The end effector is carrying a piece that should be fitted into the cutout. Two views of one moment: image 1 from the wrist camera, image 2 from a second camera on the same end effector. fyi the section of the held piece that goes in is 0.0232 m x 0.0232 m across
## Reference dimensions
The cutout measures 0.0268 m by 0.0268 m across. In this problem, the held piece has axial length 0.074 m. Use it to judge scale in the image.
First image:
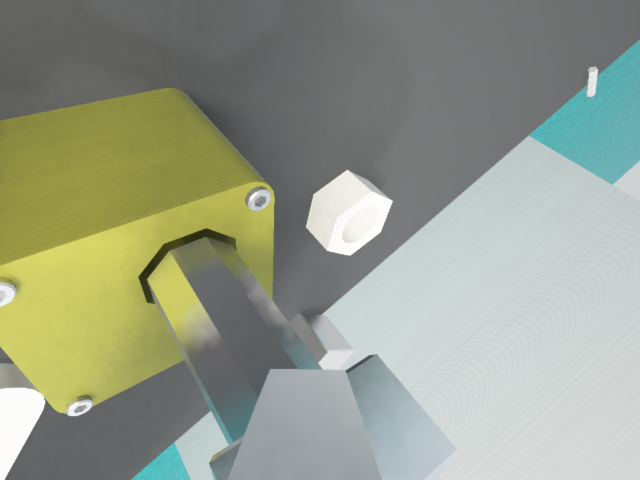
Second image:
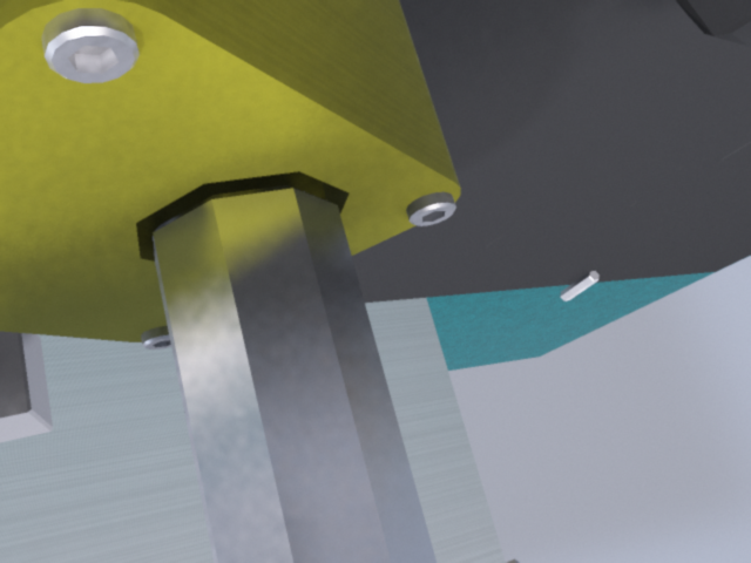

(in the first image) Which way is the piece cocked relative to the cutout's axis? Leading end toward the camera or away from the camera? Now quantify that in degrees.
0 degrees
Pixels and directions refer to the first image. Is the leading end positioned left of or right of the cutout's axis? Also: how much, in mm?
Left, 0.1 mm
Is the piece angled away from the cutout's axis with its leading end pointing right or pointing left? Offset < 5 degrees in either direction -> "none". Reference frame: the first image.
none
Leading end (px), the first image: (192, 270)
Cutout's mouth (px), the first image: (192, 270)
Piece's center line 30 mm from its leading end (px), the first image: (244, 355)
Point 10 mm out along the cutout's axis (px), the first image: (207, 295)
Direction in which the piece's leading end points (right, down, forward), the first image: [-0.58, -0.62, 0.54]
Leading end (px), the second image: (243, 227)
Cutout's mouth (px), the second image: (243, 226)
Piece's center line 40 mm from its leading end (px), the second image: (317, 539)
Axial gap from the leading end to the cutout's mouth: 0.2 mm
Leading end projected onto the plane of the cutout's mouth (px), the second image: (243, 225)
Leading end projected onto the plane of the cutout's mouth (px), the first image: (191, 270)
